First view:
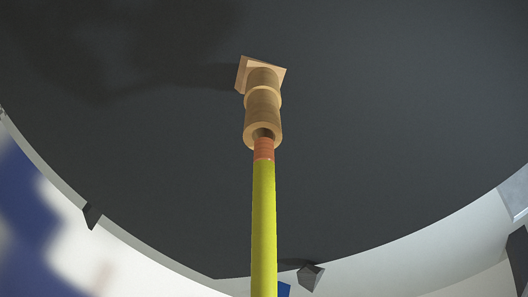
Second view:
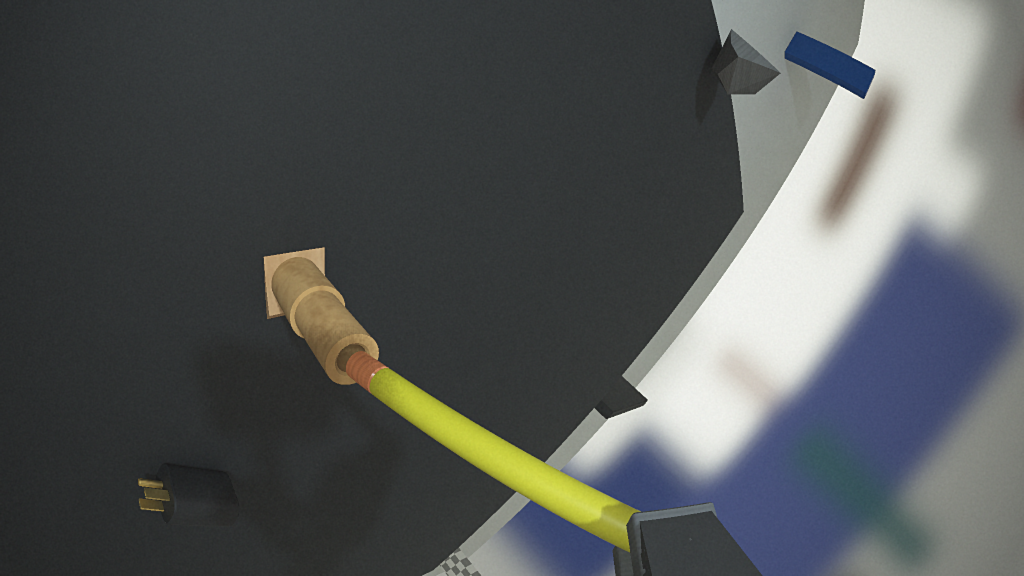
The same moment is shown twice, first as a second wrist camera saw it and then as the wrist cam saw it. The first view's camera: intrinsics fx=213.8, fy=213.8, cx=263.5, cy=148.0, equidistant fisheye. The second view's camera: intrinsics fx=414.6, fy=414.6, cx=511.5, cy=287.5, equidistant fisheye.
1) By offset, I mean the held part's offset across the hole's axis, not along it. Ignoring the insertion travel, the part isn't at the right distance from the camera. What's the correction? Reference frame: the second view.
Move it farther from the camera.

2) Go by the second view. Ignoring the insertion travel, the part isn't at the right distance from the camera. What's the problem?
It's too close to the camera.

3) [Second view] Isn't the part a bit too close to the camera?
Yes

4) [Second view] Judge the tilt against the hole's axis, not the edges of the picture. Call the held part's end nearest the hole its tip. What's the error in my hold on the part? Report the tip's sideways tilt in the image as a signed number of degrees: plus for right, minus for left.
-11°

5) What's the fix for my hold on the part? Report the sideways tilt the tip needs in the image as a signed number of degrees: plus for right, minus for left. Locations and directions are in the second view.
11°

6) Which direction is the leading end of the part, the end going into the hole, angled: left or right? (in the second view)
left
